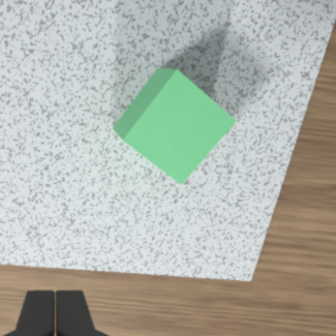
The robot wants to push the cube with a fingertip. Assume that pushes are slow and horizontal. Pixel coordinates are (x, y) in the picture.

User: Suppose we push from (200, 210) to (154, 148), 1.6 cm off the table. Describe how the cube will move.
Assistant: It slides, and turns clockwise by about 35° (seen from above).
